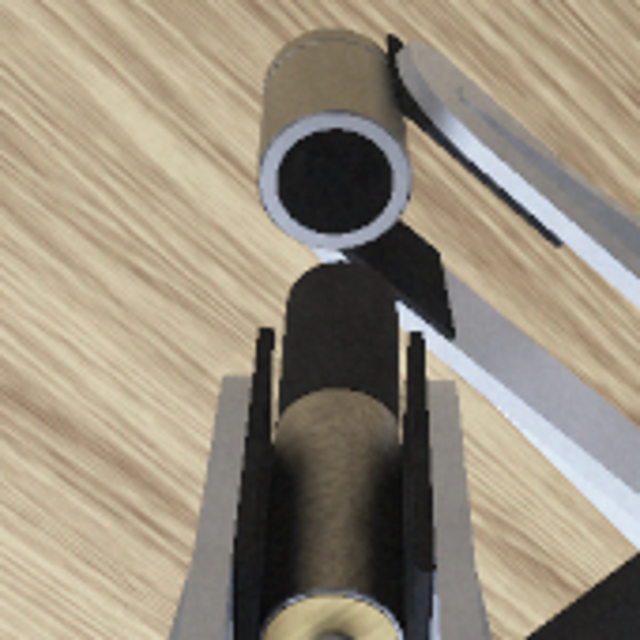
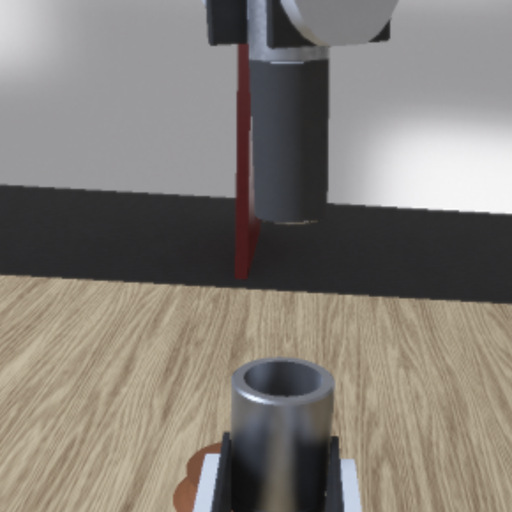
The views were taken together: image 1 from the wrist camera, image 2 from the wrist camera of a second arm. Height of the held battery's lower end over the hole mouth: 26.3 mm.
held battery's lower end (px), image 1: [342, 306]
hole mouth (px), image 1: [334, 182]
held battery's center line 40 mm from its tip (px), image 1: [332, 606]
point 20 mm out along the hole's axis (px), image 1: [337, 272]
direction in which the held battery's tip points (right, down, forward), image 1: [0.01, -0.52, 0.85]
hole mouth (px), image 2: [283, 378]
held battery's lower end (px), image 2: [291, 215]
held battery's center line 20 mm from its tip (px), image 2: [289, 62]
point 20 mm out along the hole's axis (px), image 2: [288, 257]
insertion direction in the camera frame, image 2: [-0.04, 0.87, 0.49]
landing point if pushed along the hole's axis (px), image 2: [284, 379]
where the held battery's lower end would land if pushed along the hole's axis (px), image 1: [337, 183]
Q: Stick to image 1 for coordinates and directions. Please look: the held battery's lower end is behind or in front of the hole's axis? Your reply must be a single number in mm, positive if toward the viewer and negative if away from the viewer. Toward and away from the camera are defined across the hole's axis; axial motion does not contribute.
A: -0.1
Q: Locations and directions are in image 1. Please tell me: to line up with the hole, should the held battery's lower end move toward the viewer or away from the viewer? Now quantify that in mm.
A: toward, 0.1 mm
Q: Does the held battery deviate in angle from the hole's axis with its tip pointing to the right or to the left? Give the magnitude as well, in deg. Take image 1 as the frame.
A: right, 2 degrees
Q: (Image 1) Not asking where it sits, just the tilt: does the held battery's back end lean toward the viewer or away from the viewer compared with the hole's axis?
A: away
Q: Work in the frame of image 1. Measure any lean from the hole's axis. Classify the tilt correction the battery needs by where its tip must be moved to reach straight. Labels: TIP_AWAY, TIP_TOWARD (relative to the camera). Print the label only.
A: TIP_AWAY
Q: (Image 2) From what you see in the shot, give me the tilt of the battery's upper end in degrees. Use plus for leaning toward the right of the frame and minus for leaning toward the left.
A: -3°
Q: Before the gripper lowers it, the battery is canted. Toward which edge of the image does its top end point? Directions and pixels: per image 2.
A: Left
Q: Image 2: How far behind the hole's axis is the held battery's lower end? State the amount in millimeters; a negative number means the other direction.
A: -0.3
